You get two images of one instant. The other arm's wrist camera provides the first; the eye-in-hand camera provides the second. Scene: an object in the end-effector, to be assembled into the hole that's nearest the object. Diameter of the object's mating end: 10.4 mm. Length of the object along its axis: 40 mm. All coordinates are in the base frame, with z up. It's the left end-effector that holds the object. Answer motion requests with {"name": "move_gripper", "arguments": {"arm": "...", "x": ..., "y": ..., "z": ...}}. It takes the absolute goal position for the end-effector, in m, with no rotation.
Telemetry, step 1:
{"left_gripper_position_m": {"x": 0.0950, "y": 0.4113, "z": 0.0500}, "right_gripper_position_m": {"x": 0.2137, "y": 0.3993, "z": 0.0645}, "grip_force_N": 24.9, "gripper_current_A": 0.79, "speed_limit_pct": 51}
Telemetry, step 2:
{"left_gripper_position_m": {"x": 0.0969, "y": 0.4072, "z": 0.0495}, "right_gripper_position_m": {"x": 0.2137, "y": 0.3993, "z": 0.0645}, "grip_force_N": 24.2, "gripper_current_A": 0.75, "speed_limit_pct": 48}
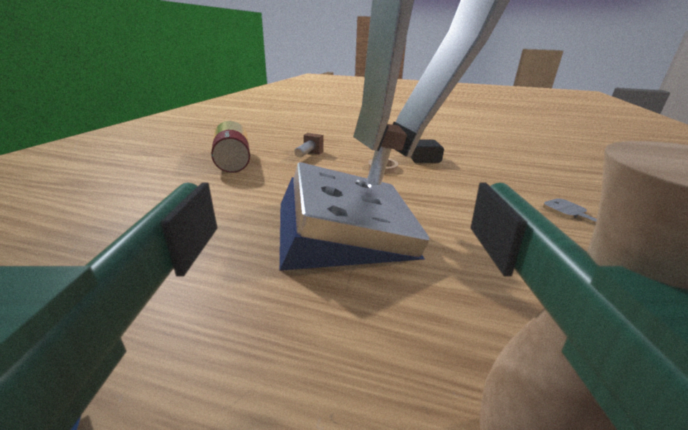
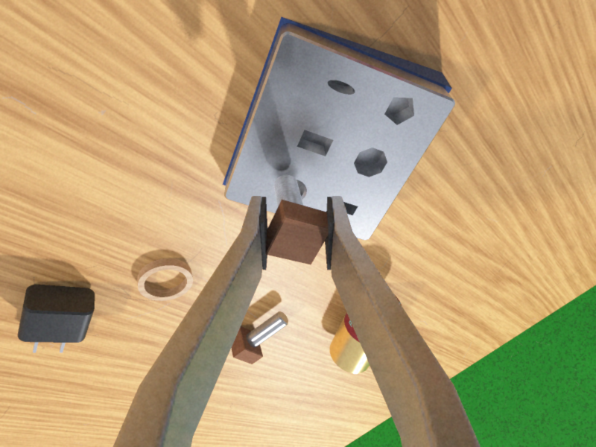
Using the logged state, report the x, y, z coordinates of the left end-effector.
{"x": 0.0969, "y": 0.4072, "z": 0.0495}
